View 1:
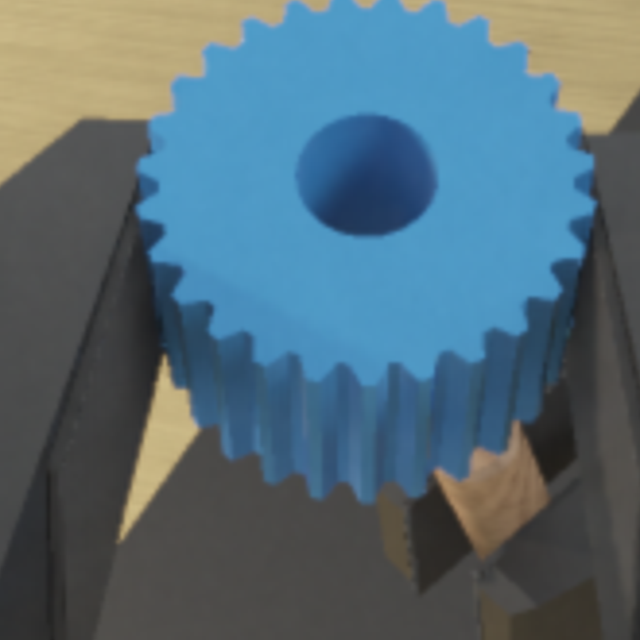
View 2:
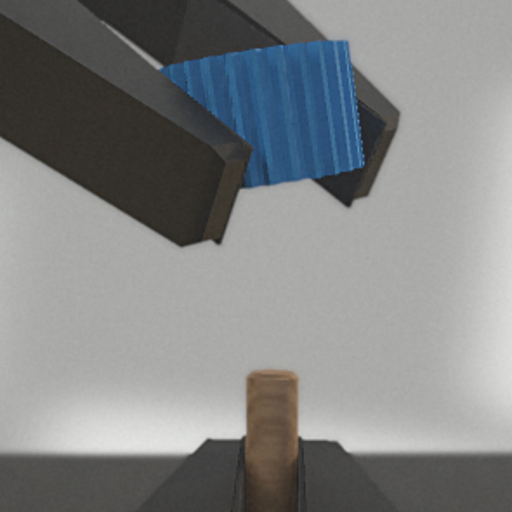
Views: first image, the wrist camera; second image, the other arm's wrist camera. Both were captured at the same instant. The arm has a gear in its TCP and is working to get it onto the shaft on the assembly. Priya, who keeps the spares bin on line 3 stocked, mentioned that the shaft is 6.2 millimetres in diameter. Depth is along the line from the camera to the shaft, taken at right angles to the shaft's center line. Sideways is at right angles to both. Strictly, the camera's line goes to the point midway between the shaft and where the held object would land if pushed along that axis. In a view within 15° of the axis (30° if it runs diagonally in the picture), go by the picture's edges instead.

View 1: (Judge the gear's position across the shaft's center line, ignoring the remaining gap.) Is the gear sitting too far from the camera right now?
No
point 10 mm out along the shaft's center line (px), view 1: [439, 364]
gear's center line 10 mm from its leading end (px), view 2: [257, 91]
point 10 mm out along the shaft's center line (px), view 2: [273, 285]
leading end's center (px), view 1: [365, 306]
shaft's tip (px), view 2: [272, 371]

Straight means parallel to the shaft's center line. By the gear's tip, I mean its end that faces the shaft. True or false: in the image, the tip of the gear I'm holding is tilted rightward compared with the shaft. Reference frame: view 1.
False

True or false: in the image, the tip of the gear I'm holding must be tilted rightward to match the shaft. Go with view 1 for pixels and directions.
True
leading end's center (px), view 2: [270, 178]
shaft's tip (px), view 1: [470, 432]

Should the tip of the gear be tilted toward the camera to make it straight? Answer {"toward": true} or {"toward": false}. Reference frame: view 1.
{"toward": true}

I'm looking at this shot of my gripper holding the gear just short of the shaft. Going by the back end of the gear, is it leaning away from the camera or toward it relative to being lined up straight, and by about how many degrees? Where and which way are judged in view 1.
Toward the camera, 6°
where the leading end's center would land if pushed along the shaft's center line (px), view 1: [446, 468]
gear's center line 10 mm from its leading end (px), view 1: [366, 214]
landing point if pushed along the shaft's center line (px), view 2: [268, 368]

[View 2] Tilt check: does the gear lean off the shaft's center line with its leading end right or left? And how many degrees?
right, 9 deg

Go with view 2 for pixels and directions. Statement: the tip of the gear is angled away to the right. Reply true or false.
true

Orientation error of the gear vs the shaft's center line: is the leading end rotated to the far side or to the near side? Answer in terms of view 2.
far side

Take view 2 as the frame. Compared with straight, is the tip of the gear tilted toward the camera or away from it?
The tip is tilted 9° away from the camera.
